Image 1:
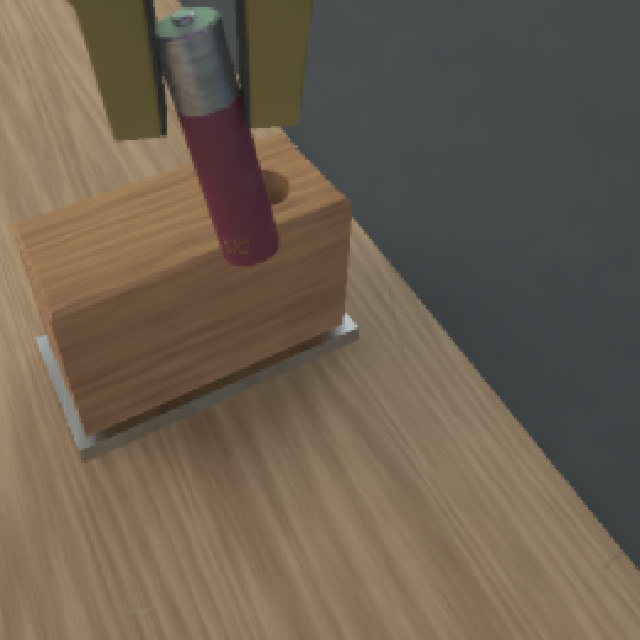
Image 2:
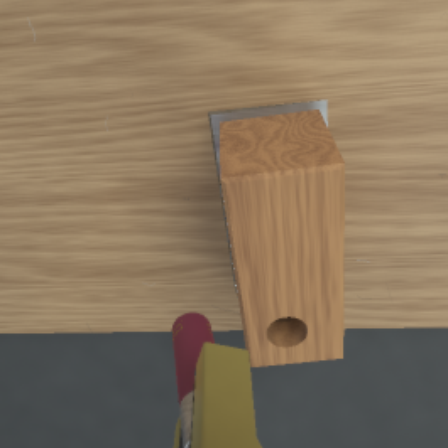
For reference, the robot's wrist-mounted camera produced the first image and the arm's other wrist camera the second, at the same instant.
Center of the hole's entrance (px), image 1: (262, 188)
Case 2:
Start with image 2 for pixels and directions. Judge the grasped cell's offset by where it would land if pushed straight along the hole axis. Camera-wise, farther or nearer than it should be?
Nearer
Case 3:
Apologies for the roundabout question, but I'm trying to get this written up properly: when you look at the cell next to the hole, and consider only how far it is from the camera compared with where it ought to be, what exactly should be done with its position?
Move it farther from the camera
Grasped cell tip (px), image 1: (251, 247)
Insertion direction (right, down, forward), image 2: [-0.01, -0.59, 0.81]
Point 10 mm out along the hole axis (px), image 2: (290, 356)
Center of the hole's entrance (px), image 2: (287, 332)
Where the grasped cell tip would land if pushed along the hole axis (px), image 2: (193, 300)
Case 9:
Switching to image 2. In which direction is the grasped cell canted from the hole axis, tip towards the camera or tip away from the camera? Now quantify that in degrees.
Away, 8°
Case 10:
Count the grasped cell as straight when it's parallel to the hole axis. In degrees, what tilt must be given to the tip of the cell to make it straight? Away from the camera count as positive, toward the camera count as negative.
-8°
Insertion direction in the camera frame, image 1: [0.08, 0.76, 0.65]
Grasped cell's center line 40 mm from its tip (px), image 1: (191, 46)
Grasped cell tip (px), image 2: (191, 328)
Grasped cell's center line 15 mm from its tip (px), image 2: (196, 362)
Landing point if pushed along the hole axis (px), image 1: (253, 292)
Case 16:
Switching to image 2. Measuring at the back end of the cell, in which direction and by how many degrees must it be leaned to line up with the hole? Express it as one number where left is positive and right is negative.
+8°
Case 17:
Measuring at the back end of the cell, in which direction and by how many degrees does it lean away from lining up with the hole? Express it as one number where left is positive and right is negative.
-8°
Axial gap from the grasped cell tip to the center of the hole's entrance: 11.7 mm
